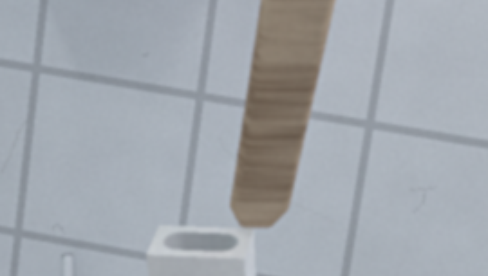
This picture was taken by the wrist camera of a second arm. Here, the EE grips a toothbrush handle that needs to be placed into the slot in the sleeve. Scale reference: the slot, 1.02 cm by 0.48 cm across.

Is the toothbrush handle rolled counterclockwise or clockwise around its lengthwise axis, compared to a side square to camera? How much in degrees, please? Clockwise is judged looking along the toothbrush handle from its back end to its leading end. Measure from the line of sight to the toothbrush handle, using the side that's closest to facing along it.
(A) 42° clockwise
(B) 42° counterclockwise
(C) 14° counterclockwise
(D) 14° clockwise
C
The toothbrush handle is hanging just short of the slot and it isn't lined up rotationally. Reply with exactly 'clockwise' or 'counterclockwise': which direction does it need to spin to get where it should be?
clockwise
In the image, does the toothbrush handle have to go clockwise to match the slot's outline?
Yes.
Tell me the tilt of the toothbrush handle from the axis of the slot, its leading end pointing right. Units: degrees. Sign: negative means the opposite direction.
-7
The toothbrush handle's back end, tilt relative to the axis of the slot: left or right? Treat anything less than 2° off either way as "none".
right
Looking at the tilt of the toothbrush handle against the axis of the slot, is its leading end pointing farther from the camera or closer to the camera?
farther
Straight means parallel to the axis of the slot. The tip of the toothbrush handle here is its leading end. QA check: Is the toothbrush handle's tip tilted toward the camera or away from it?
The tip is tilted 24° away from the camera.
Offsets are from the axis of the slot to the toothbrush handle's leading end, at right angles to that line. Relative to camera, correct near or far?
Near
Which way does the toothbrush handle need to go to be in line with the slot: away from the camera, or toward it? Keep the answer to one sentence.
It needs to go toward the camera.
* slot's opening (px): (200, 241)
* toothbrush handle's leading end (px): (256, 223)
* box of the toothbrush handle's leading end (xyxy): [238, 218, 273, 228]
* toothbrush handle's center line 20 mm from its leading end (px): (274, 126)
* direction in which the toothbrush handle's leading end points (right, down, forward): [-0.16, 0.59, 0.79]
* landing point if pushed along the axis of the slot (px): (256, 227)
